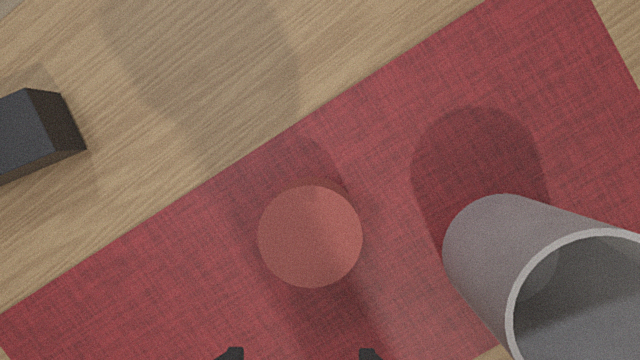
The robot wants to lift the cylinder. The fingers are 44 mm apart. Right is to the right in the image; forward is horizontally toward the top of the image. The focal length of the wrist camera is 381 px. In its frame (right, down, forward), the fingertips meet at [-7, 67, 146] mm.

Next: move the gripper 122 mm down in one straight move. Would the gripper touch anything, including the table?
Yes.

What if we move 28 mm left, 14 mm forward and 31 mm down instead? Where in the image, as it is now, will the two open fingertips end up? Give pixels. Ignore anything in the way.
[197, 286] and [292, 287]

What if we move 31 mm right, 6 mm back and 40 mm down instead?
[324, 320] and [414, 320]

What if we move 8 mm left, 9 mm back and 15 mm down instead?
[234, 353] and [337, 354]

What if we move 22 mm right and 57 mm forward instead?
[301, 209] and [421, 209]

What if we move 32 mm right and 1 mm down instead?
[326, 354] and [441, 355]

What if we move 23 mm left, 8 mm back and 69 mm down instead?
[230, 297] and [307, 298]
